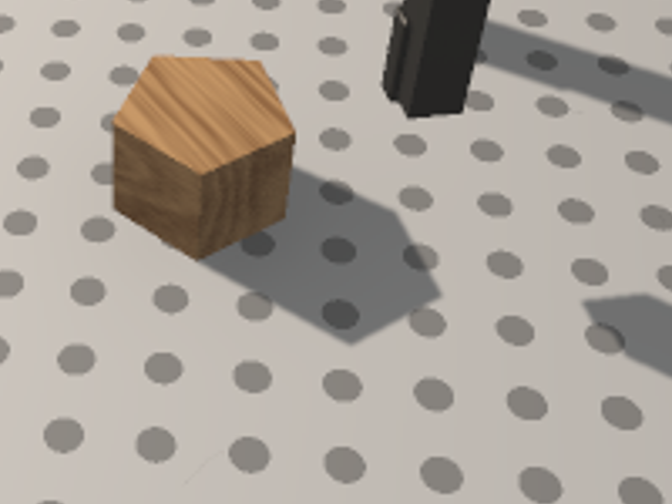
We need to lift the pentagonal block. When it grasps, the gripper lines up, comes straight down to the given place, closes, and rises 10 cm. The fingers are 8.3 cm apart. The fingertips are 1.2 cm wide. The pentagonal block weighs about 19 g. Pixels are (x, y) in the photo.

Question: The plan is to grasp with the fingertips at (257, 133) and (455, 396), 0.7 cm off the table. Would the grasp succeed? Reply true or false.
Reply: false
